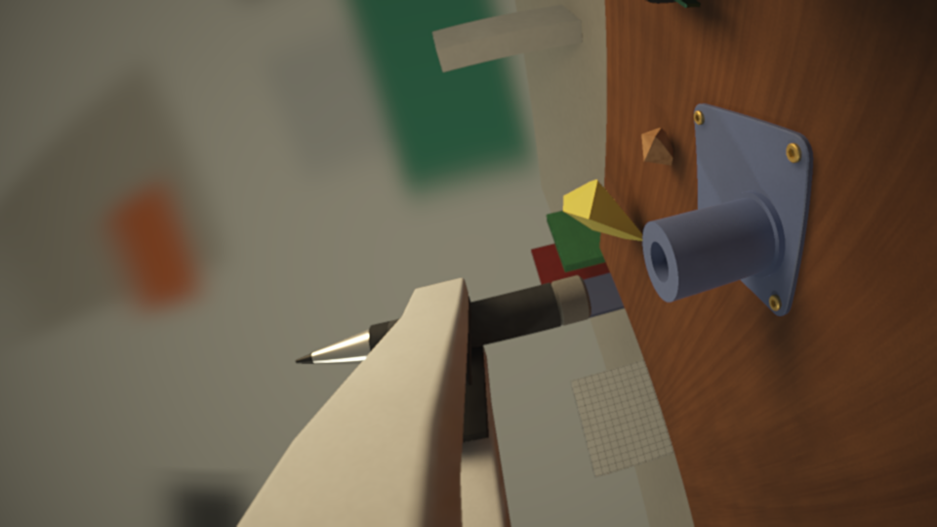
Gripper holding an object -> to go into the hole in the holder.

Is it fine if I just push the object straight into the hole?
No. Move the object 4 mm up in the image and 8 mm away from the camera. Then push it straight in.
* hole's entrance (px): [659, 262]
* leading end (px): [585, 296]
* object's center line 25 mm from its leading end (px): [501, 317]
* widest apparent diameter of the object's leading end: 38 px
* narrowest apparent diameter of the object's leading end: 7 px
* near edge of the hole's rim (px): [666, 259]
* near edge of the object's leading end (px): [589, 296]
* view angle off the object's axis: 80°
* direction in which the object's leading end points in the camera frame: [0.97, -0.24, -0.08]
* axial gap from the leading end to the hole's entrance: 28 mm
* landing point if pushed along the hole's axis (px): [672, 272]
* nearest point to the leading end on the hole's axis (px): [577, 284]
